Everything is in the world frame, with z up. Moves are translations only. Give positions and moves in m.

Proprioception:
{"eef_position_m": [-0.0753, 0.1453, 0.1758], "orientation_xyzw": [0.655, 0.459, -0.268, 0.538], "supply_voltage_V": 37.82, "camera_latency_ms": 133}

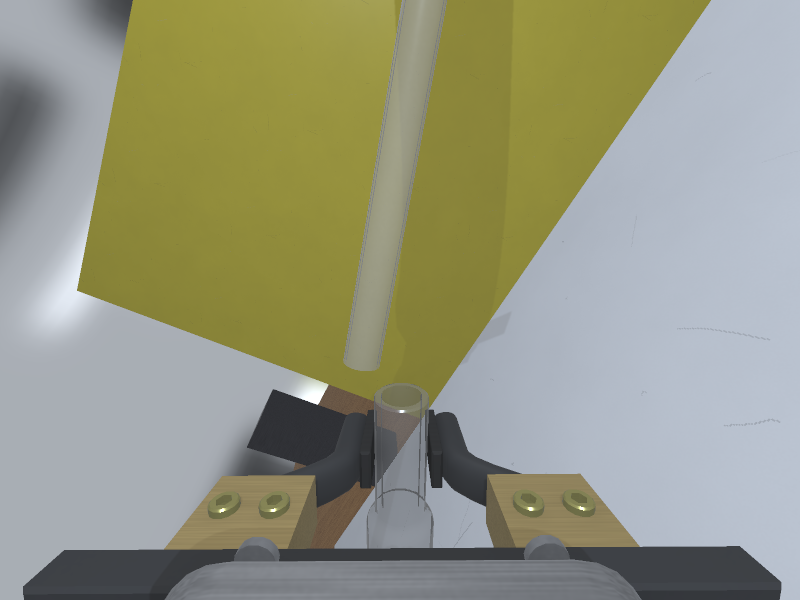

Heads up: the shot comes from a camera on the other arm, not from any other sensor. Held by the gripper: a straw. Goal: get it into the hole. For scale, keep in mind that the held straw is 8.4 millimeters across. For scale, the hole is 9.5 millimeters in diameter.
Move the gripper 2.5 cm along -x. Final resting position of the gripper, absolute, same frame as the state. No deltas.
[-0.1003, 0.1453, 0.1758]

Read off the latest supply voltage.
37.82 V
